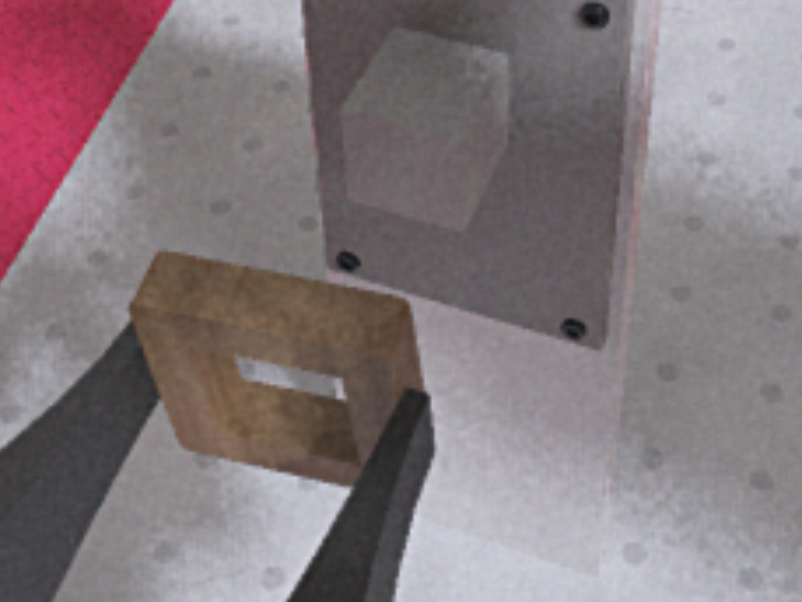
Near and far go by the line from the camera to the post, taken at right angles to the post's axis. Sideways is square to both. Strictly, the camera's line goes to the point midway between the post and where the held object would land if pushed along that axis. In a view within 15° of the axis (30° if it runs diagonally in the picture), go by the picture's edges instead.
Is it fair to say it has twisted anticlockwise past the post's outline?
Yes

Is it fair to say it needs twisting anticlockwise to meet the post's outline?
No

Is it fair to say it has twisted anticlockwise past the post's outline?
Yes

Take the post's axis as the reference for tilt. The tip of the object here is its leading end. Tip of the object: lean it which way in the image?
Right

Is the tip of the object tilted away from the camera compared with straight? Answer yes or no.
no

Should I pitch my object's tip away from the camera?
Yes.

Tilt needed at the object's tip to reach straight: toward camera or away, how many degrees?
Away, 3°
